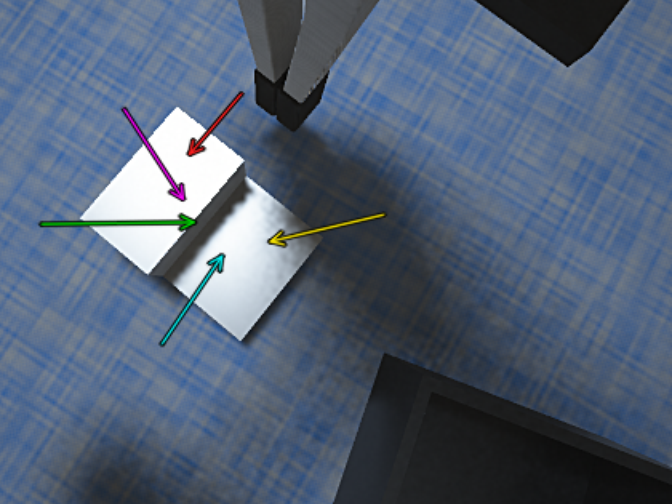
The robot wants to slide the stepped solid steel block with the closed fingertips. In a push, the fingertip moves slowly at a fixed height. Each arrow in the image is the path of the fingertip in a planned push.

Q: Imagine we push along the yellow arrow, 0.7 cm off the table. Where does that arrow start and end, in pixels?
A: From [383, 214] to [270, 241]

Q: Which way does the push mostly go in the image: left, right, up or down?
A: left

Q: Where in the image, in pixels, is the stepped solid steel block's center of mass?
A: [196, 218]

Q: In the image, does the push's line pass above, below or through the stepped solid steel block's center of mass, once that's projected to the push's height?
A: Below it

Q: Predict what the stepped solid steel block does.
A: It slides, and turns clockwise by about 25° (seen from above).
